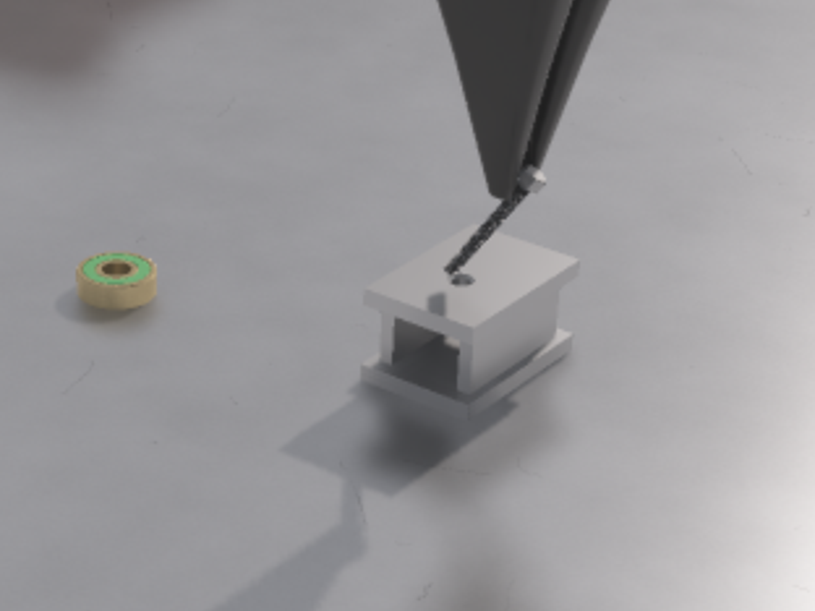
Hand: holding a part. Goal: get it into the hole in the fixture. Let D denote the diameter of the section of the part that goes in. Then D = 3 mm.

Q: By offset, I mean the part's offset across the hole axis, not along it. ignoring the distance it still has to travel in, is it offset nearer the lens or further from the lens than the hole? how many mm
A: nearer the lens, 3 mm

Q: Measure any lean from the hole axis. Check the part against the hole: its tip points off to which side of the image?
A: Left

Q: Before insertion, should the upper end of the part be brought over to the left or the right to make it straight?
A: left

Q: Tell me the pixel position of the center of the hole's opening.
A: (460, 279)

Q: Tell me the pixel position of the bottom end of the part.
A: (448, 271)

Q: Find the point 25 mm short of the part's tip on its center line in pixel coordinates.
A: (531, 180)

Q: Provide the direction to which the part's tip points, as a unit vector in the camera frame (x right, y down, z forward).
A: [-0.57, 0.66, 0.49]

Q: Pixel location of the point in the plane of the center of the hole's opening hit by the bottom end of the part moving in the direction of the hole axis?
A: (447, 286)
